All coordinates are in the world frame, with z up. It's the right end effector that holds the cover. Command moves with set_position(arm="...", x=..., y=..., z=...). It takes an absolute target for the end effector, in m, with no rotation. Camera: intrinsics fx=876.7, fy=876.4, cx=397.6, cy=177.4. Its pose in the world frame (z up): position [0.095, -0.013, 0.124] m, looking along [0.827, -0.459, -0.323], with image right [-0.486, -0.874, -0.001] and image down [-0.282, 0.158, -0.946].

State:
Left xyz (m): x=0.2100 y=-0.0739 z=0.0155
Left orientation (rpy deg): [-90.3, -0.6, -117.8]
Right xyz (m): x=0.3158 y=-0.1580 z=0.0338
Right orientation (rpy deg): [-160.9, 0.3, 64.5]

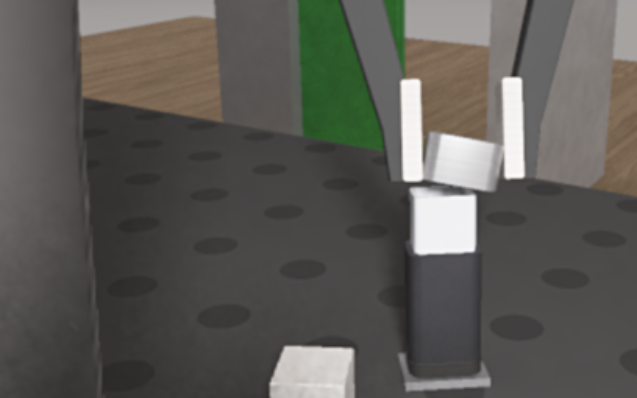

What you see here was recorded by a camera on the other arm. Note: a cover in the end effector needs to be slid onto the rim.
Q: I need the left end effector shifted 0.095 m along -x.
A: set_position(arm="left", x=0.1150, y=-0.0739, z=0.0155)
